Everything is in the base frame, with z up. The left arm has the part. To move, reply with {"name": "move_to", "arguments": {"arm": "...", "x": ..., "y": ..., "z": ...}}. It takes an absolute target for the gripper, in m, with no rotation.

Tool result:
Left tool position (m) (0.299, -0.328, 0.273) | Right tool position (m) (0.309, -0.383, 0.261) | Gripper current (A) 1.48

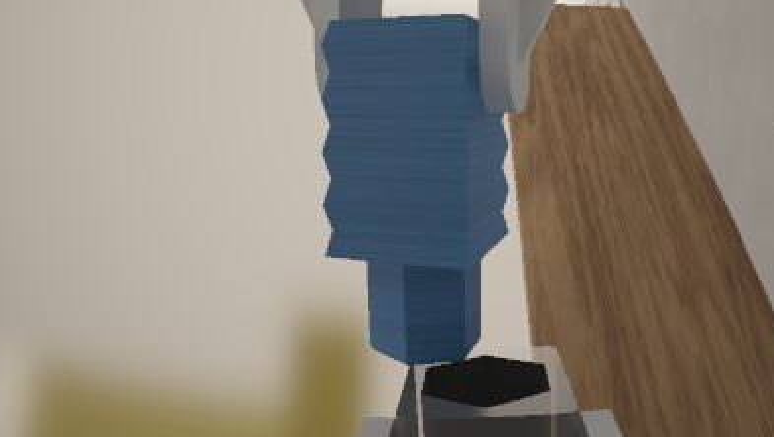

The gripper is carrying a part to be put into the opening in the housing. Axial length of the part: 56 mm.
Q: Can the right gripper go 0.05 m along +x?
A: {"name": "move_to", "arguments": {"arm": "right", "x": 0.359, "y": -0.383, "z": 0.261}}
